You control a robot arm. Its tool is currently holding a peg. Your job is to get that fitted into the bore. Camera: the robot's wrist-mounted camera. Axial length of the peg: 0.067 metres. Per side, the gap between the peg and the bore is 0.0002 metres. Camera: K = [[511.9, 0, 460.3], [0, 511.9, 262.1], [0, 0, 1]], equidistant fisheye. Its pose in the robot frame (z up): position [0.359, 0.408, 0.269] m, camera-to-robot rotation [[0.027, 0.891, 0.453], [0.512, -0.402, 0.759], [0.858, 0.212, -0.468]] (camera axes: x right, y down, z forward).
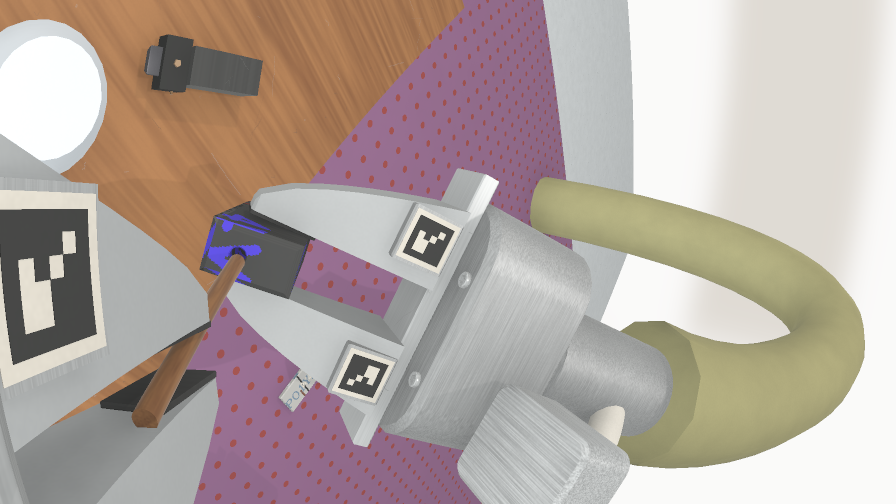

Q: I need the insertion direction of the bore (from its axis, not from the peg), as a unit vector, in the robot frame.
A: [0.26, 0.69, -0.68]
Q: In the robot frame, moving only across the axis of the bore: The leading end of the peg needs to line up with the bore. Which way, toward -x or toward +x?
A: -x
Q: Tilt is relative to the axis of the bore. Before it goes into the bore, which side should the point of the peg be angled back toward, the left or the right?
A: It should be angled back toward the left.
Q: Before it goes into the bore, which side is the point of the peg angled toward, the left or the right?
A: It's angled toward the right.
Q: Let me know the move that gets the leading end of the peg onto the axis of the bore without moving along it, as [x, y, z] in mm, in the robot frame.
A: [-1.1, 0.1, -0.3]
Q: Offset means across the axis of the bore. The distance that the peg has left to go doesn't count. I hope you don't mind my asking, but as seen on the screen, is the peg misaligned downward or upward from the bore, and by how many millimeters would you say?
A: Downward, 1 mm
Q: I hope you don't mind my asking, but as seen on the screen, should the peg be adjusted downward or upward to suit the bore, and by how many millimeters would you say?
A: Upward, 1 mm
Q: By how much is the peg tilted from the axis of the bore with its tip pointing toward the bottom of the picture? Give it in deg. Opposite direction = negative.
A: -8
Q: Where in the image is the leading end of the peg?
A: (237, 261)
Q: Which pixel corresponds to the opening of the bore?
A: (237, 256)
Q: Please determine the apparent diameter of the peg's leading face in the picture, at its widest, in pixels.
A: 16
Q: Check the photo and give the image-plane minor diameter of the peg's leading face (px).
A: 15
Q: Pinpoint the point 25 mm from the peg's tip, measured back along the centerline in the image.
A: (212, 301)
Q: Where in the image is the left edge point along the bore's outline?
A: (229, 256)
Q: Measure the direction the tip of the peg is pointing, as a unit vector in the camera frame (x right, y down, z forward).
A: [-0.19, -0.33, 0.92]
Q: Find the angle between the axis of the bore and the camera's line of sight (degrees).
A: 16
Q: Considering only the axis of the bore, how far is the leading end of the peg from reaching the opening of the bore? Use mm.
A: 2 mm
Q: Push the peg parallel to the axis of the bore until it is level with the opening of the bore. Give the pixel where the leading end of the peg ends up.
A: (238, 260)
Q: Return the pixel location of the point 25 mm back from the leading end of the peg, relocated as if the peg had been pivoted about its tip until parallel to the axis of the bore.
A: (213, 285)
